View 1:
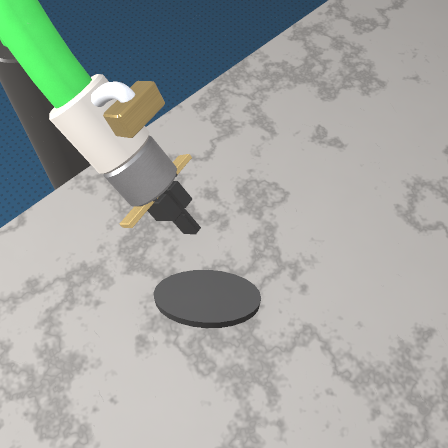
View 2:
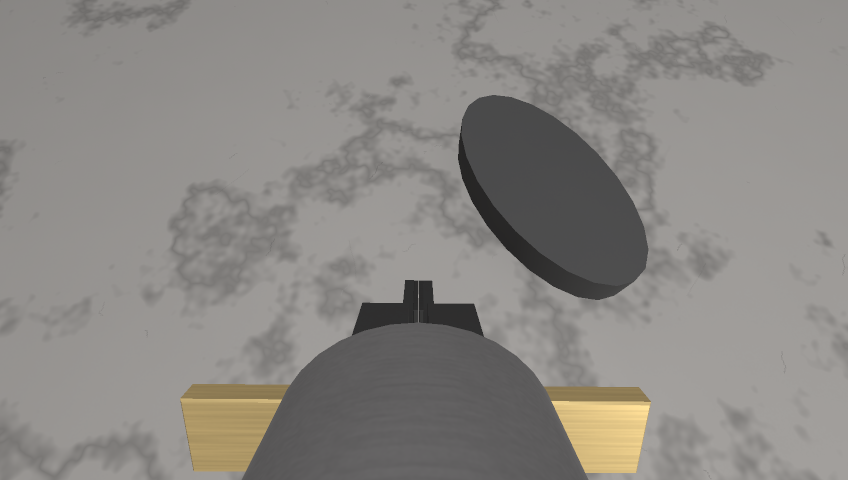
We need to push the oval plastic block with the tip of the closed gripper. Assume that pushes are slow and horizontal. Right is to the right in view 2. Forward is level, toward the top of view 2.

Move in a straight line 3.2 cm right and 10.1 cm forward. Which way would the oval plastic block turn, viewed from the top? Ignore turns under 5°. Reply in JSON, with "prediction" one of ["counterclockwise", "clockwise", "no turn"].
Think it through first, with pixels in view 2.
The push goes from (418, 308) to (485, 107).
In view 2, it goes mostly up.
The center of mass is at (541, 189).
The push's line passes left of the center of mass.
Pushing up, left of the center of mass, turns it clockwise.
Answer: {"prediction": "clockwise"}
